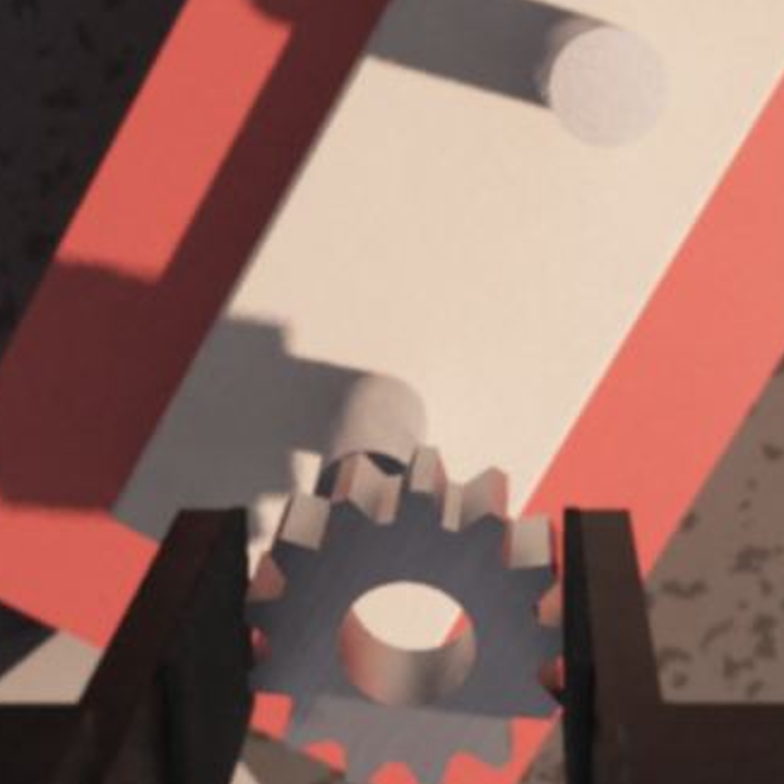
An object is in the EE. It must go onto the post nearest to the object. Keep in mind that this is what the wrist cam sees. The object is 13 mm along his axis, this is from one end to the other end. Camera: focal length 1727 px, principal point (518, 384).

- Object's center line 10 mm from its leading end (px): (408, 632)
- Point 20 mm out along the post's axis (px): (359, 566)
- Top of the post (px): (368, 505)
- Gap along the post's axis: 4.8 mm
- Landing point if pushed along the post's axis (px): (415, 576)
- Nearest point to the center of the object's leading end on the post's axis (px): (366, 518)
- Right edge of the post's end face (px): (424, 509)
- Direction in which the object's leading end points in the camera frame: [0.01, -0.32, 0.95]
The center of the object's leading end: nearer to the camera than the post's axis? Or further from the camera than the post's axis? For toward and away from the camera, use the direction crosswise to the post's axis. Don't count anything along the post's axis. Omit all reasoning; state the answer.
Further
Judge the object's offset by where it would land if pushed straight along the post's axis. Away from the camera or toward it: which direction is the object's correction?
Toward the camera.
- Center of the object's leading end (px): (414, 591)
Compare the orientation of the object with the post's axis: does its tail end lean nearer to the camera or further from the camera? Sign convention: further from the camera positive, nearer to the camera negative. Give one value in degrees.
5
